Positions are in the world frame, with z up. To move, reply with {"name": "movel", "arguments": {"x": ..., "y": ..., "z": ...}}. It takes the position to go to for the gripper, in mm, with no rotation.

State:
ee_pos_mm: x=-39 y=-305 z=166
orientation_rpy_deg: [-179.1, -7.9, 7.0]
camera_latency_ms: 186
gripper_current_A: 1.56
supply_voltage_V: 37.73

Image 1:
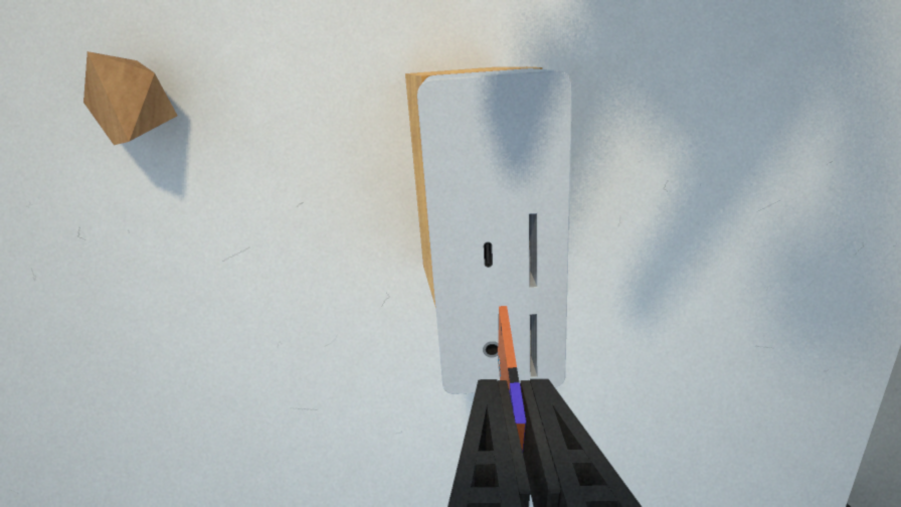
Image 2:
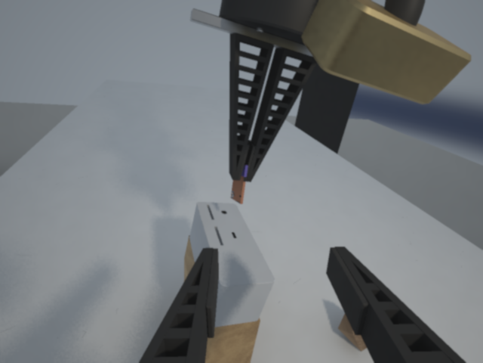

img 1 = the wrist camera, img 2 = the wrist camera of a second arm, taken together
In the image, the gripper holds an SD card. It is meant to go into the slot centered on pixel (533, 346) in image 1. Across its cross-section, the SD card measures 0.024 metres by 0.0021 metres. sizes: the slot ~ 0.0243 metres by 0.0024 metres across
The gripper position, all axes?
x=-39 y=-305 z=166
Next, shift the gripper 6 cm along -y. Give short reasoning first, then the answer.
Now at x=-39 y=-305 z=166
Move by x=0 y=-60 z=0
x: -39 + 0 = -39
y: -305 - 60 = -365
z: 166 + 0 = 166
Final answer: {"name": "movel", "arguments": {"x": -39, "y": -365, "z": 166}}
